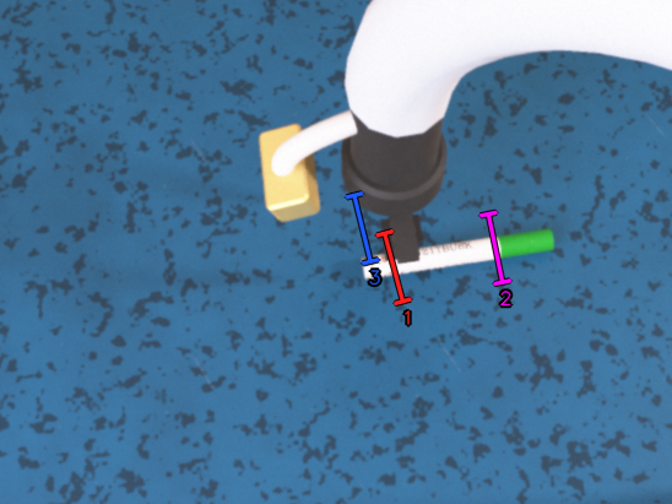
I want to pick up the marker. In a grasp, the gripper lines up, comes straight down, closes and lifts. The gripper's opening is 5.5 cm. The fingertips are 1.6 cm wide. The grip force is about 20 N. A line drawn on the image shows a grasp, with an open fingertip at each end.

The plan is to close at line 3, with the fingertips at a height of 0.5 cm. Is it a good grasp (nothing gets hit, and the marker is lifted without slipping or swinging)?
No.
